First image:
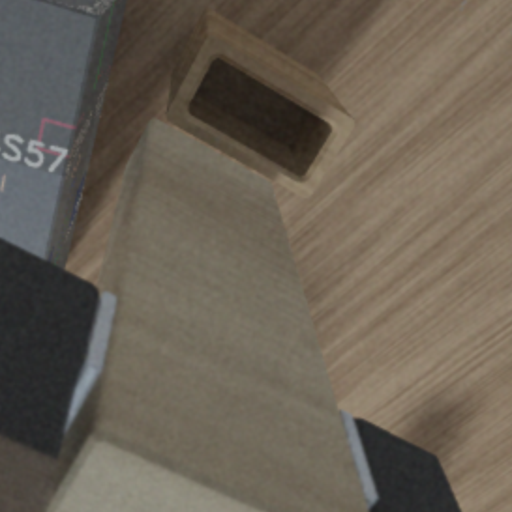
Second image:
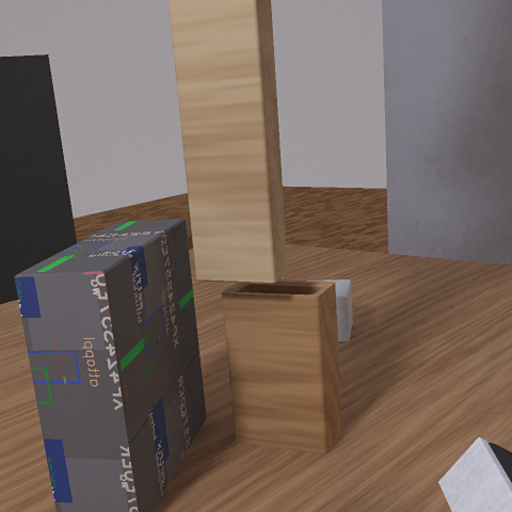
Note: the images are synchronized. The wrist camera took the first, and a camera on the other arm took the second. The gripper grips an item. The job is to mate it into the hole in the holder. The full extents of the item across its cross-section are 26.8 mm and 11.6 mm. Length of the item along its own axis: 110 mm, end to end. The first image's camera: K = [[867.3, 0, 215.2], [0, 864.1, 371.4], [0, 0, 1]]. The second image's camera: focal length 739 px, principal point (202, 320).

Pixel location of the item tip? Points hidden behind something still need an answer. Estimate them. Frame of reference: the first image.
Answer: (199, 176)
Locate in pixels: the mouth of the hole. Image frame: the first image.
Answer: (260, 120)
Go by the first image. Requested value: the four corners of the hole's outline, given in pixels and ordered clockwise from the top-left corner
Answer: (215, 56), (335, 127), (303, 180), (185, 112)
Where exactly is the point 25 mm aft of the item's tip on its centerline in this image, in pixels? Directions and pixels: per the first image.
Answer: (201, 217)
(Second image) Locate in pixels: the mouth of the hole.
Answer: (278, 287)
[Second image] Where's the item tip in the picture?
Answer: (241, 278)
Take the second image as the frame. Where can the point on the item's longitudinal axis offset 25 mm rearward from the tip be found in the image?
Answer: (235, 197)
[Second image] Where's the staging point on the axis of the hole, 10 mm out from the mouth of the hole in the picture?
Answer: (275, 257)
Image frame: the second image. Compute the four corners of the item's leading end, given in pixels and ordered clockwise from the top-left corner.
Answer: (197, 281), (212, 272), (286, 275), (273, 284)
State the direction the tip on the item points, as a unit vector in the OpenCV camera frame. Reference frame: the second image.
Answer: [0.09, 0.95, 0.30]
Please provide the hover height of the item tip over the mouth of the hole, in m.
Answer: 0.0067
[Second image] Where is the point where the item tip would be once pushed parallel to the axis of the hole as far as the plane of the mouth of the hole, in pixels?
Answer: (243, 298)
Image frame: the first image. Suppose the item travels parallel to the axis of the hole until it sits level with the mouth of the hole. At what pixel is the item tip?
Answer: (199, 167)
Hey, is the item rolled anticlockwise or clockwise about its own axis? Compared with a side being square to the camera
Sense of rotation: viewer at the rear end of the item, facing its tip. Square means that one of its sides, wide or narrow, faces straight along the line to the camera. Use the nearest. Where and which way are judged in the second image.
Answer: clockwise
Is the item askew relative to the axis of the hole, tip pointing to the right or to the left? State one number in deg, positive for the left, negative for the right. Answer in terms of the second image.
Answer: 0
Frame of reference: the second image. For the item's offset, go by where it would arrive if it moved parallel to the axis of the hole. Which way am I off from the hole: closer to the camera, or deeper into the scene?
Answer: Closer to the camera.
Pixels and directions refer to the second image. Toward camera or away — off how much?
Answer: 10.2 mm toward the camera.
